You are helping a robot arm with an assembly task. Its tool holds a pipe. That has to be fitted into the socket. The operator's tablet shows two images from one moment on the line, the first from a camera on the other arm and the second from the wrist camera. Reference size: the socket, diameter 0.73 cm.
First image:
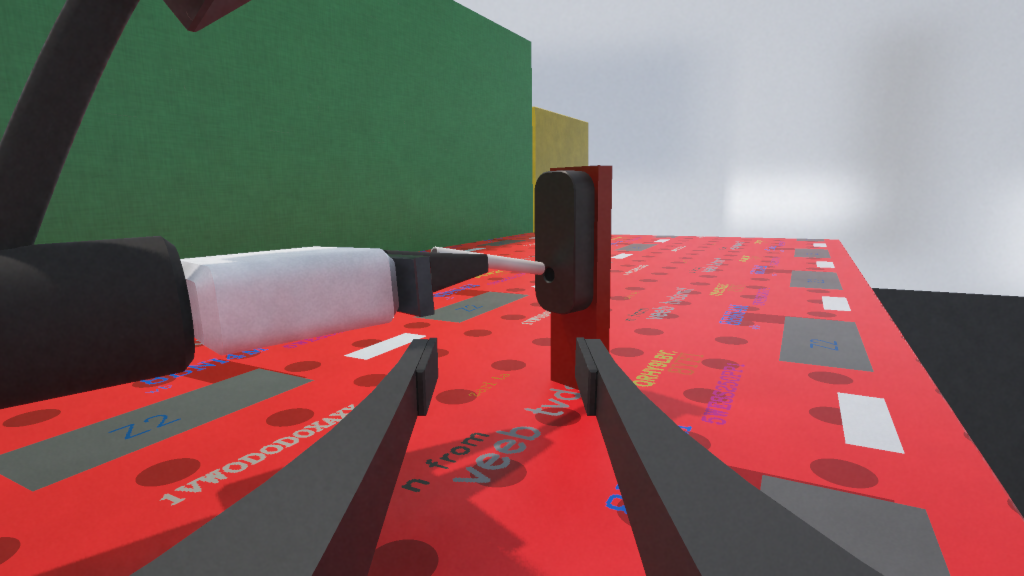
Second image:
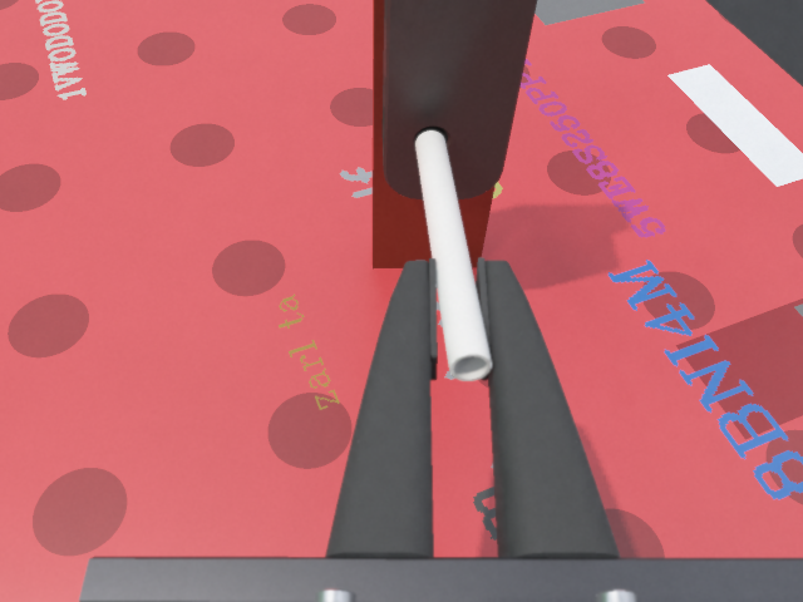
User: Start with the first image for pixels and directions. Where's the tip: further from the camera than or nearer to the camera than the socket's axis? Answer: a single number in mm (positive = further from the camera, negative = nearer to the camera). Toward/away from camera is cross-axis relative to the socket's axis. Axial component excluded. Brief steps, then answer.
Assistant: The first image: tip at (540, 268), socket at (548, 274)
The second image: tip at (430, 143), socket at (431, 140)
Let g be the gap along the axis, d the offset away from the first image's camera, and s the offset downward in the first image
s ≈ -3.8 mm
In the first image it looks 3.7 mm out along the axis: 0.71 g + 0.7 d + 0.01 s = 3.7
In the second image it looks -0.4 mm across the axis (right is positive): -1.0 d + 0.07 s = -0.4
Solving: g = 5.1 mm, d = 0.1 mm
So: 0.1

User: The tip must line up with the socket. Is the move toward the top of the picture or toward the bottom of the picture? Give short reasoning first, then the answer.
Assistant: Tip at (540, 268), socket at (548, 274)
Gap along the axis ≈ 5.1 mm
Pushed straight in, it lands at (547, 267)
Its miss has a component of 7.4 px toward the top of the picture
Scale that way ≈ 1.94 px/mm
Offset = 7.4 / 1.94 = 3.8 mm
So: Down

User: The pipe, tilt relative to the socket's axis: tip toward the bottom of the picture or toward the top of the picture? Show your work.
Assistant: Tip at (540, 268)
30 mm back along its center line: (496, 262)
If it were straight, that would be at (494, 275)
The difference has a component of 12.2 px toward the top of the picture
At about 2.12 px/mm, that's 12.2 / 2.12 = 5.8 mm
Its tail end leans asin(5.8 / 30) = 11° that way, so its tip points toward the bottom of the picture
So: Down

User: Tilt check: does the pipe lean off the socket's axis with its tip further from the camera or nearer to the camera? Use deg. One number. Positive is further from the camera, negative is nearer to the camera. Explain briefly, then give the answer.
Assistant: Tip at (540, 268)
30 mm back along its center line: (496, 262)
If it were straight, that would be at (494, 275)
The difference has a component of 2.4 px nearer to the camera
At about 1.34 px/mm, that's 2.4 / 1.34 = 1.8 mm
Its tail end leans asin(1.8 / 30) = 3° that way, so its tip points further from the camera
So: 3
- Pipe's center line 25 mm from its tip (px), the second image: (442, 211)
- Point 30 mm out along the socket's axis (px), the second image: (441, 242)
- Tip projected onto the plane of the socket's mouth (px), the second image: (428, 128)
